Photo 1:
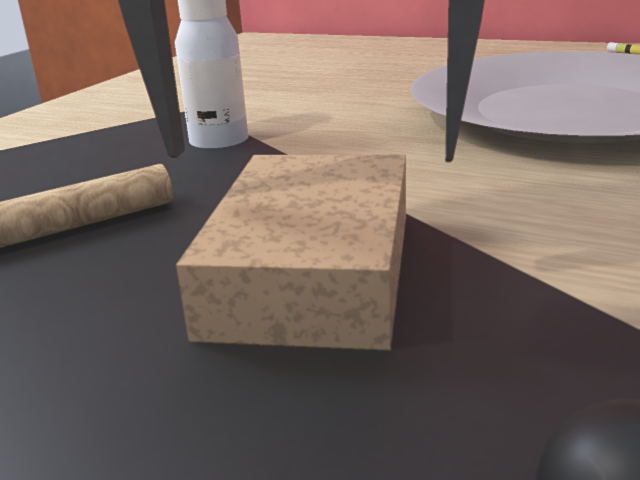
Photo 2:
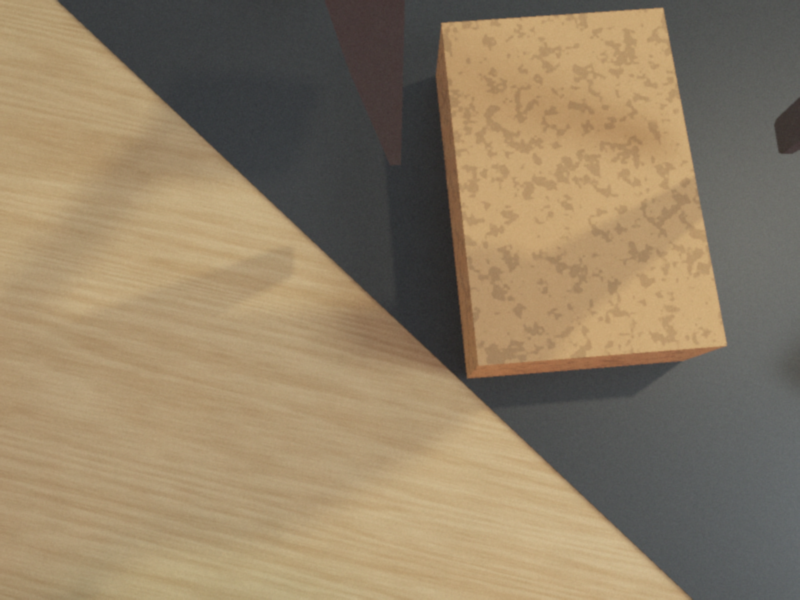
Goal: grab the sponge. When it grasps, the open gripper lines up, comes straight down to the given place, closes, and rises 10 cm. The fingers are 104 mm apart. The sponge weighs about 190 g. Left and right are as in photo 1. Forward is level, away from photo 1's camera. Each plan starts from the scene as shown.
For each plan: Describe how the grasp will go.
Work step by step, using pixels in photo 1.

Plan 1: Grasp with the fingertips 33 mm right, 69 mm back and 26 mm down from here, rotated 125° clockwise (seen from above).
Open fingertips: [291, 379] and [512, 245]
Their height above the table: 24 mm
Way in: clear.
Between the pads: nothing. They close 8 mm to the side of it.
Answer: The fingers miss it, and close on air.

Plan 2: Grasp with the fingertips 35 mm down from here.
Open fingertips: [192, 233] and [444, 243]
Their height above the table: 15 mm
Way in: clear.
The fingers overlap it by 16 mm from their tips.
Width at the pads: 71 mm
Once gripped, the pads press on it head-on.
Weight: about 190 g
Center of mass: [310, 236], 1 mm horizontally from the middle of where it's gripped
The pads can hold that.
Answer: It's held firmly, and lifts cleanly.

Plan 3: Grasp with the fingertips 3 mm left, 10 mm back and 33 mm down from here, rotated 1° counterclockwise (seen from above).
Open fingertips: [179, 241] and [440, 250]
Their height above the table: 17 mm
Way in: clear.
The fingers overlap it by 14 mm from their tips.
Width at the pads: 71 mm
Once gripped, the pads press on it head-on.
Weight: about 190 g
Center of mass: [310, 236], 12 mm horizontally from the middle of where it's gripped
The pads can hold that.
Answer: It's held firmly, and lifts cleanly.

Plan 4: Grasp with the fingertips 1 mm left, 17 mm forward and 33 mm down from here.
Open fingertips: [196, 212] and [435, 220]
Their height above the table: 17 mm
Way in: clear.
The fingers overlap it by 14 mm from their tips.
Width at the pads: 71 mm
Once gripped, the pads press on it head-on.
Weight: about 190 g
Center of mass: [310, 236], 16 mm horizontally from the middle of where it's gripped
The pads can hold that.
Answer: It's held firmly, and lifts cleanly.

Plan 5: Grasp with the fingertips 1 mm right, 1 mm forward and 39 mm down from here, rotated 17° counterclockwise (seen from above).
Open fingertips: [188, 258] and [442, 235]
Their height above the table: 11 mm
Way in: clear.
The fingers overlap it by 20 mm from their tips.
Width at the pads: 75 mm
Once gripped, the pads press on it about 15° from head-on.
Weight: about 190 g
Center of mass: [310, 236], 1 mm horizontally from the middle of where it's gripped
The pads can hold that.
Answer: It's held firmly, and lifts cleanly.

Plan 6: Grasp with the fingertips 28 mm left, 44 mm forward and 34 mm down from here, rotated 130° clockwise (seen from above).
Open fingertips: [151, 232] and [340, 168]
Their height above the table: 16 mm
Way in: clear.
The fingers overlap it by 15 mm from their tips.
They meet a corner or a slope.
That's too steep for friction to hold.
Answer: It slips out as the fingers close.
